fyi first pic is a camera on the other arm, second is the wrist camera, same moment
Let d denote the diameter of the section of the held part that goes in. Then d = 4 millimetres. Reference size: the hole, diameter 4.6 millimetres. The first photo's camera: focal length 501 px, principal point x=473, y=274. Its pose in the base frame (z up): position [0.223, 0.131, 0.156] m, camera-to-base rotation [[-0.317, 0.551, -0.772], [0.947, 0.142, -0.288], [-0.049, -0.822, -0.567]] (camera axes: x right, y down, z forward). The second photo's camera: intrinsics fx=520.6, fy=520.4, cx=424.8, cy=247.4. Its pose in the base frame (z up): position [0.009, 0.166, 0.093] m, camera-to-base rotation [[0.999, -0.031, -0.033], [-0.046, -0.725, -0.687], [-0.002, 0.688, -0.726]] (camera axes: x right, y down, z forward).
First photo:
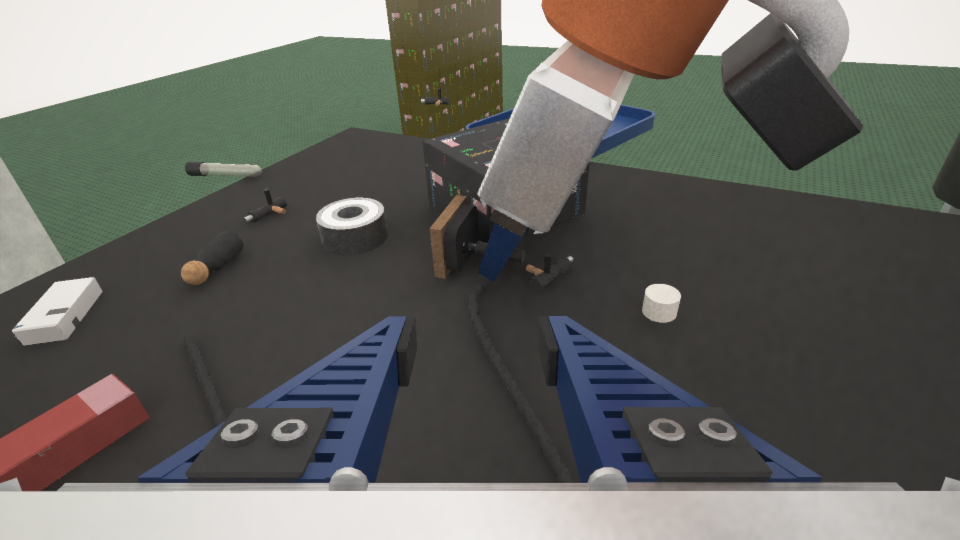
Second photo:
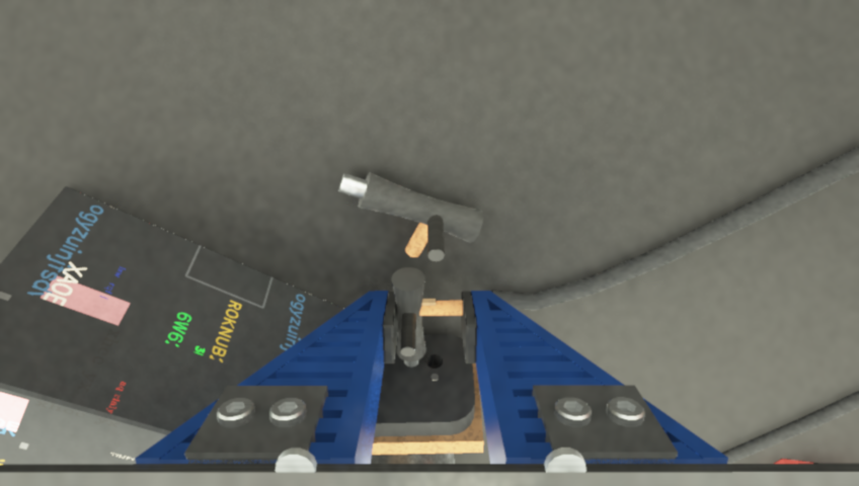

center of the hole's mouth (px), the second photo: x=434, y=361
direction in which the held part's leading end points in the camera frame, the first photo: [-0.94, -0.20, 0.29]
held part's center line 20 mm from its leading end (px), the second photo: x=409, y=311
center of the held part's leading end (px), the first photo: x=469, y=246
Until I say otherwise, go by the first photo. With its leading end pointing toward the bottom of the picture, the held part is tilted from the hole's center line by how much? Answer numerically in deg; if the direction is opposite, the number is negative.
-3
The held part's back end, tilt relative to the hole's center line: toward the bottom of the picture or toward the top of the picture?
down
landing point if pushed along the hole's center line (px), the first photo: x=467, y=245
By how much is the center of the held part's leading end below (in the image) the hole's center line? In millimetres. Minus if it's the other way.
-4
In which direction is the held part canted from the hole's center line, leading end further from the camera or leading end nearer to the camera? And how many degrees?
1° further
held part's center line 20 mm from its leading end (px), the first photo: x=503, y=252
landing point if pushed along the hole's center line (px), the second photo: x=411, y=363
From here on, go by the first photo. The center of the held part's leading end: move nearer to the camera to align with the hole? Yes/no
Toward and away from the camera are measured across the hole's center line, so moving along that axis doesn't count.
yes
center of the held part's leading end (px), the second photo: x=411, y=361
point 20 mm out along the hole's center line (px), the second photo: x=431, y=314
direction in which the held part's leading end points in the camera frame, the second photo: [0.01, 0.75, 0.66]
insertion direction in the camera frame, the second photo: [0.05, 0.73, 0.69]
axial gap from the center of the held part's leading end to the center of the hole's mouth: 1 mm
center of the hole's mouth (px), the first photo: x=463, y=252
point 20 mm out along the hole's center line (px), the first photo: x=498, y=256
